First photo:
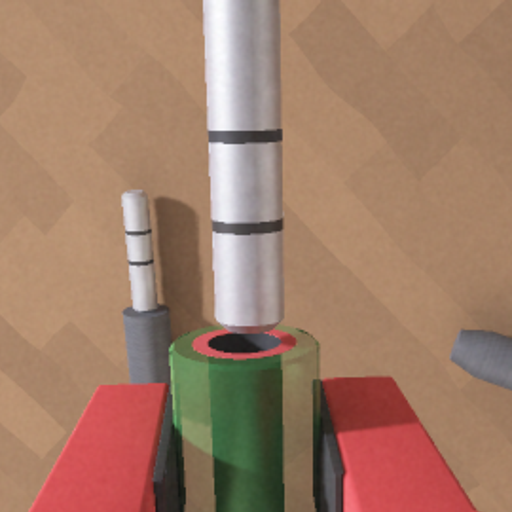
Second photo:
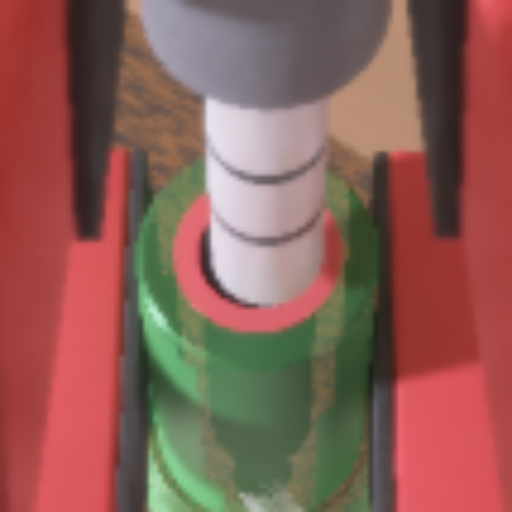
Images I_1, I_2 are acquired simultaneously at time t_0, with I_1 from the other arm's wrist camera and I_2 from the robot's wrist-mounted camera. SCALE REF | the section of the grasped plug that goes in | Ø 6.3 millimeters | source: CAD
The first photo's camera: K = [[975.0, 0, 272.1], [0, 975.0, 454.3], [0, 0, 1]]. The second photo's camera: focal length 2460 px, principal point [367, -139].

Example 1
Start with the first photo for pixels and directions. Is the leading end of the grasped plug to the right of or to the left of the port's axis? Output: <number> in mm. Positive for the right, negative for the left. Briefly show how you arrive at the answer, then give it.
Tip at [250, 328], port at [244, 342]
Gap along the axis ≈ 1.8 mm
Pushed straight in, it lands at [251, 346]
Its miss has a component of 6.4 px to the right
Scale that way ≈ 10.65 px/mm
Offset = 6.4 / 10.65 = 0.6 mm
Answer: 0.6
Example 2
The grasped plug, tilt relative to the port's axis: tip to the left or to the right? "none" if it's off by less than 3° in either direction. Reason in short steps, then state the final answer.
Tip at [250, 328]
20 mm back along its center line: [244, 98]
If it were straight, that would be at [243, 98]
The difference has a component of 0.6 px to the right
At about 11.8 px/mm, that's 0.6 / 11.8 = 0.1 mm
Its tail end leans asin(0.1 / 20) = 0° that way
Answer: none
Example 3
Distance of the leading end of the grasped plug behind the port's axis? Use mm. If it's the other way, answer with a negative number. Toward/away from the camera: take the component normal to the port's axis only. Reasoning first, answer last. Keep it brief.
The first photo: tip at [250, 328], port at [244, 342]
The second photo: tip at [267, 261], port at [257, 252]
Let g be the gap along the axis, d the offset away from the first photo's camera, and s the offset to the right in the first photo
s ≈ 0.6 mm
In the first photo it looks 1.3 mm out along the axis: 0.96 g + 0.29 d = 1.3
In the second photo it looks -0.5 mm out along the axis: 0.37 g + 0.93 d - 0.03 s = -0.5
Solving: g = 1.7 mm, d = -1.2 mm
Answer: -1.2
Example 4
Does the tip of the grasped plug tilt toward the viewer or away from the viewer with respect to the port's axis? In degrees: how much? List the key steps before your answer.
If it were straight, the grasped plug would be seen about 74° from end-on
It's seen about 76° from end-on
Its tail end leans 76 - 74 = 2° away from the viewer, so its tip points toward the viewer
Answer: 2° toward
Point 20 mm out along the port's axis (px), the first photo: [237, 119]
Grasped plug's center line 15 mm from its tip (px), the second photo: [267, 143]
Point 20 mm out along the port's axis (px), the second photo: [254, 107]
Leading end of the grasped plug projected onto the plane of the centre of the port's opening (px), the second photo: [267, 272]
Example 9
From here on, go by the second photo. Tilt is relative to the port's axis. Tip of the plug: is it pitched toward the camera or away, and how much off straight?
Toward, 3°
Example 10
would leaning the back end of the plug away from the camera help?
no
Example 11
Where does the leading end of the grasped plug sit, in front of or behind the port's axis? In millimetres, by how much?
1.2 mm in front
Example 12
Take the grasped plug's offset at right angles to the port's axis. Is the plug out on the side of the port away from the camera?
No
